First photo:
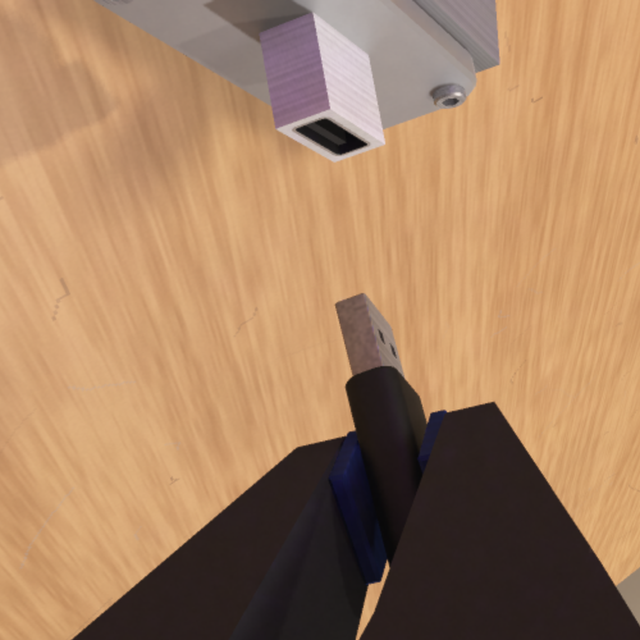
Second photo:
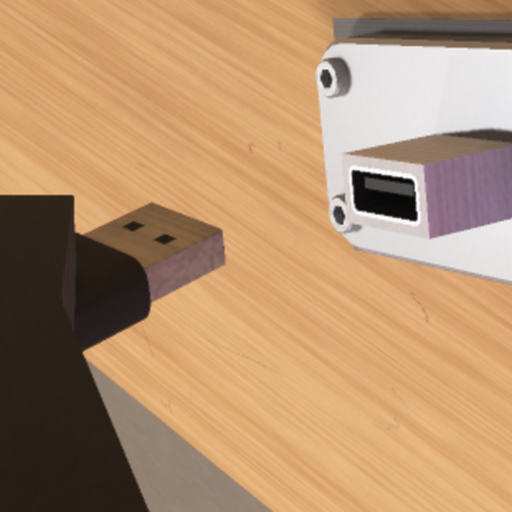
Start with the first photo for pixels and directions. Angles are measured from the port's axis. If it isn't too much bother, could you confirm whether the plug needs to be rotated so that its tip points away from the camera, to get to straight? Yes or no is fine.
No
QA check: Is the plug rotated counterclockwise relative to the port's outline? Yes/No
No
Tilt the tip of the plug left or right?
Right
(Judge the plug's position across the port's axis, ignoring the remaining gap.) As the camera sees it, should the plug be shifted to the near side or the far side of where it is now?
the near side
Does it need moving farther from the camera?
No.
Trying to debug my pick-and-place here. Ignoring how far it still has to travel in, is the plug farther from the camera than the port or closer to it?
Farther
